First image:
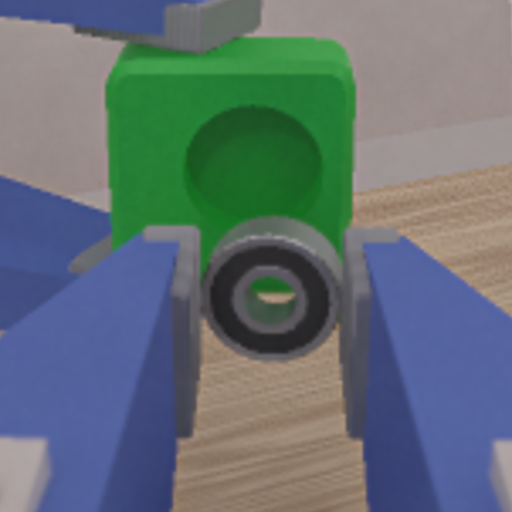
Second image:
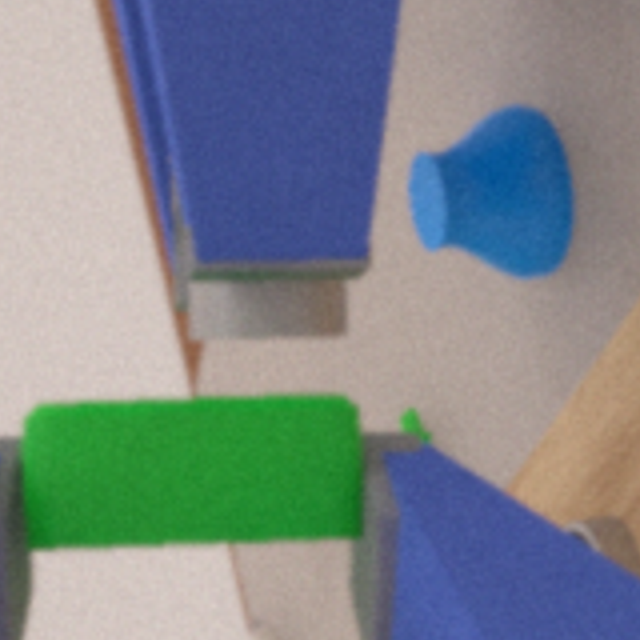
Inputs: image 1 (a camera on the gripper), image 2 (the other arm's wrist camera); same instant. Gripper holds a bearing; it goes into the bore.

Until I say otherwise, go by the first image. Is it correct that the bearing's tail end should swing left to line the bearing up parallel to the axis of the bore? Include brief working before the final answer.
Leading end at (275, 279)
10 mm back along its center line: (267, 309)
If it were straight, that would be at (275, 309)
The difference has a component of 8.6 px left
At about 7.32 px/mm, that's 8.6 / 7.32 = 1.2 mm
Its tail end leans asin(1.2 / 10) = 7° that way, so its leading end points right
Answer: No

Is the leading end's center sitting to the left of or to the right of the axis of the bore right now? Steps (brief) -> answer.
Leading end at (275, 279), bore at (253, 172)
Gap along the axis ≈ 8.7 mm
Pushed straight in, it lands at (275, 256)
Its miss has a component of 24.3 px right
Scale that way ≈ 6.74 px/mm
Offset = 24.3 / 6.74 = 3.6 mm
Answer: Right

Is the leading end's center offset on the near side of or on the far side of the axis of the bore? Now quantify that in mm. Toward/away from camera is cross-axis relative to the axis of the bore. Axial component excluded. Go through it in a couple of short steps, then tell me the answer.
The first image: leading end at (275, 279), bore at (253, 172)
The second image: leading end at (269, 338), bore at (166, 409)
Let g be the gap along the axis, d the offset away from the first image's camera, and s the offset to the right in the first image
s ≈ 3.6 mm
In the first image it looks 15.4 mm out along the axis: 0.33 g + 0.94 d - 0.03 s = 15.4
In the second image it looks 8.5 mm out along the axis: 1.0 g - 0.06 s = 8.5
Solving: g = 8.7 mm, d = 13.4 mm
Answer: Far side, 13.4 mm
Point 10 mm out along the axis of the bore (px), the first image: (251, 195)
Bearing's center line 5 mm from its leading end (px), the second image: (268, 298)
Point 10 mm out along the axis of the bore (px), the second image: (163, 327)
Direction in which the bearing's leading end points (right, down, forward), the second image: [0.03, 0.99, 0.13]
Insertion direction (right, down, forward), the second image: [0.04, 1.00, 0.01]
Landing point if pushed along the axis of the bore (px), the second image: (272, 407)

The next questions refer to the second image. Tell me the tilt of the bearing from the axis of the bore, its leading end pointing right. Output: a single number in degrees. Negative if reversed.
0
